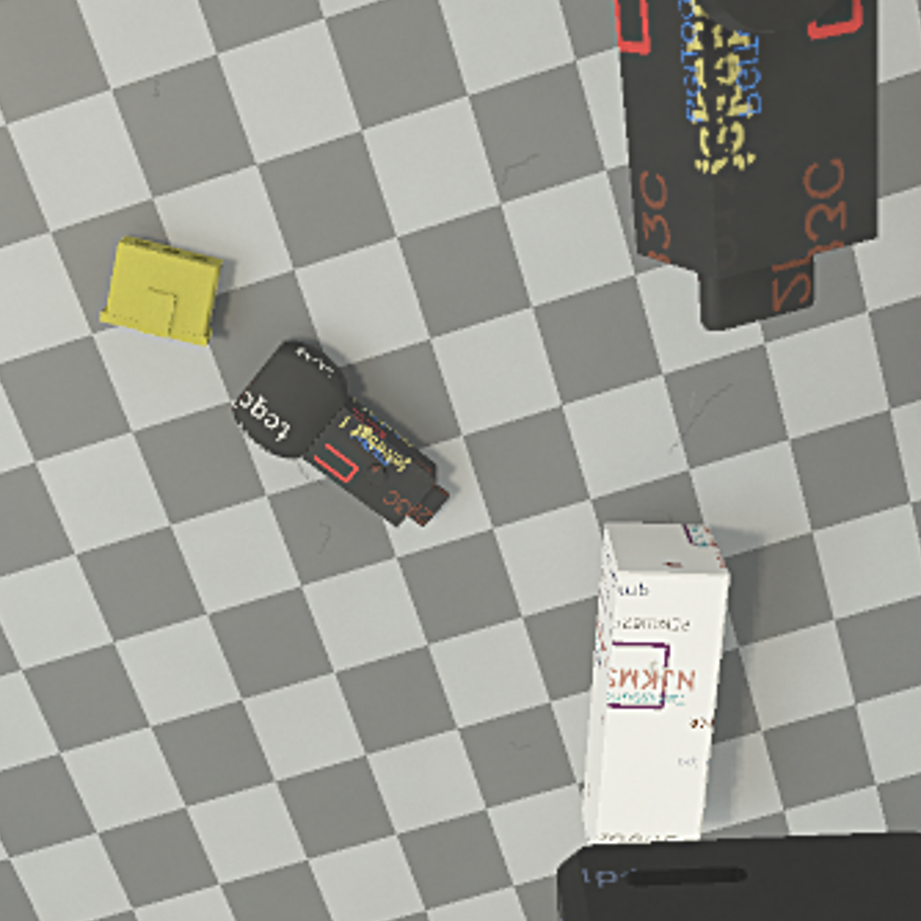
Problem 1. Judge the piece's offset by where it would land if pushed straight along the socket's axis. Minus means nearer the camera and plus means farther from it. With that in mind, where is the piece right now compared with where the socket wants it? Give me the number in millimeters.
+4.3 mm
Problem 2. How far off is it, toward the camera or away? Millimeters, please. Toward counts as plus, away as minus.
-4.3 mm
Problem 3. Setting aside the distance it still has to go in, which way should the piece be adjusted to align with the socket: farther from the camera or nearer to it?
Nearer
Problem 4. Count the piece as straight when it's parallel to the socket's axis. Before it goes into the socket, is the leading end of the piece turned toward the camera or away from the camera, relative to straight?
away
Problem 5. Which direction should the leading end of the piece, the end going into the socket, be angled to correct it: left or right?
left
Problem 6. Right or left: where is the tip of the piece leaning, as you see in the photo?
right
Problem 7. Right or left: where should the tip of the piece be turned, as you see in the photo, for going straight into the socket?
left
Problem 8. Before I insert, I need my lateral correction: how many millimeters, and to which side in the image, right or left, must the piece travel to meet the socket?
5.2 mm, left
